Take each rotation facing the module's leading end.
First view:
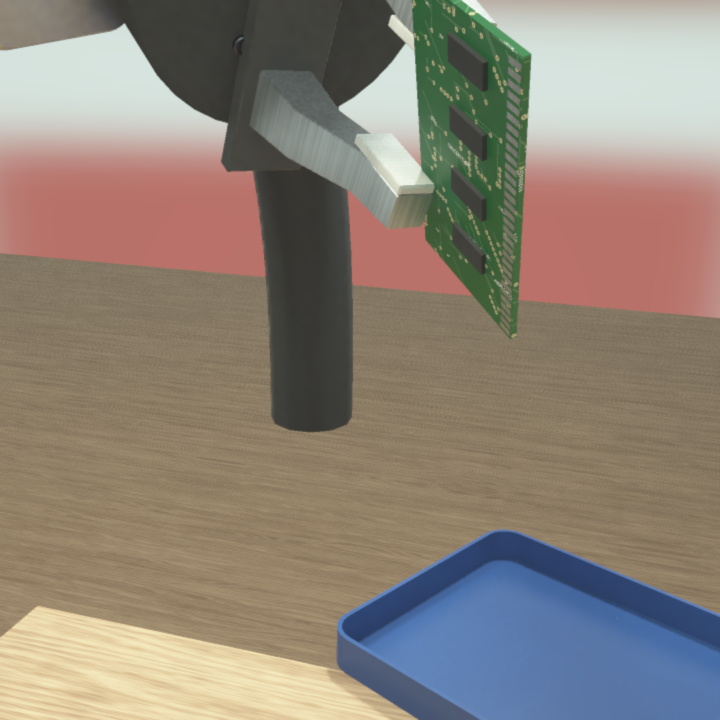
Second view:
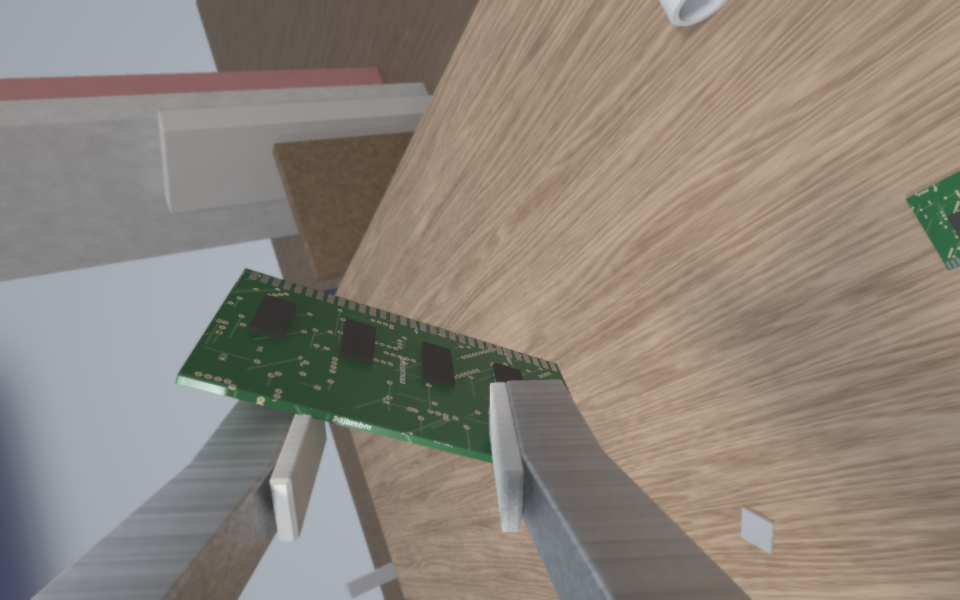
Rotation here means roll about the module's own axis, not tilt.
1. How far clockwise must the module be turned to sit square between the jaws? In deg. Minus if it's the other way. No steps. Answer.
22
